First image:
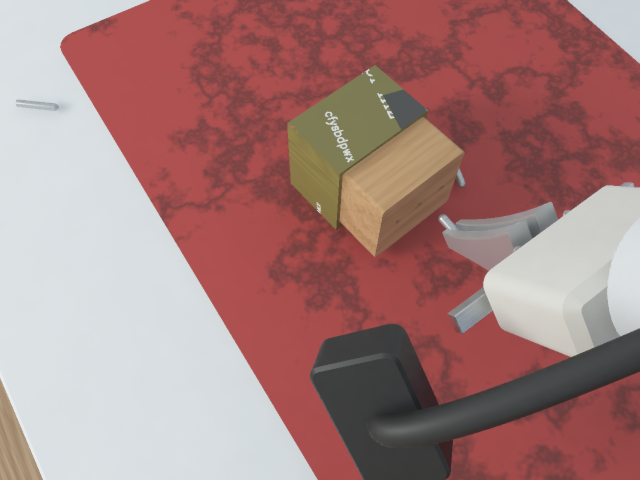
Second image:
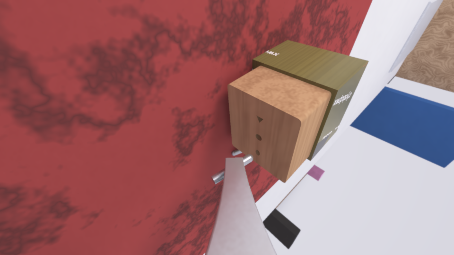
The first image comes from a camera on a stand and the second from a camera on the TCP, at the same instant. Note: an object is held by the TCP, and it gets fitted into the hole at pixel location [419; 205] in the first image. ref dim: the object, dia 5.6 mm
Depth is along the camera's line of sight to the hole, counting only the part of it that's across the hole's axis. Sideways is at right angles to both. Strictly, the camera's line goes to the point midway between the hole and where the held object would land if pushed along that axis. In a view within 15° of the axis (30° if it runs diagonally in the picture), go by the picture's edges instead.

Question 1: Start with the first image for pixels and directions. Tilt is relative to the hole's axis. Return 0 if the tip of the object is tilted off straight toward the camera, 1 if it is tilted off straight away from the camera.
0
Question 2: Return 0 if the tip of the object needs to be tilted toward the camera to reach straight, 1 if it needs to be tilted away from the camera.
1
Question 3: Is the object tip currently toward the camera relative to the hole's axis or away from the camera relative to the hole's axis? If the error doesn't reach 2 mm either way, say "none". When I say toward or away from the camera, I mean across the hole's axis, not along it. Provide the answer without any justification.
toward
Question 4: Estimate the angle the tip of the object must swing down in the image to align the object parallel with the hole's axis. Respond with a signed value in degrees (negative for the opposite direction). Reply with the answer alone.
5
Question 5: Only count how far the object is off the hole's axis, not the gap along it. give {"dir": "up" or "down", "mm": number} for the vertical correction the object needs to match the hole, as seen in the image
{"dir": "down", "mm": 4}
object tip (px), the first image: [439, 215]
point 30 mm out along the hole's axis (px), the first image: [453, 237]
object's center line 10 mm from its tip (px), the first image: [451, 227]
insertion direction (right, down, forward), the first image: [-0.65, -0.68, 0.35]
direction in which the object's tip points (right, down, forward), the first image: [-0.64, -0.75, 0.19]
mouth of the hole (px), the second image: [258, 137]
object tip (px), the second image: [252, 156]
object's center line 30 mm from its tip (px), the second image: [215, 179]
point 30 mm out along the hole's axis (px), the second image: [229, 161]
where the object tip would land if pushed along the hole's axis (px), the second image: [266, 143]
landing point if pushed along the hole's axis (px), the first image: [421, 198]
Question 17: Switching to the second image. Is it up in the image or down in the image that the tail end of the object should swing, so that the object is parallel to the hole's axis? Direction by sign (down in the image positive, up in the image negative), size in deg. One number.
9
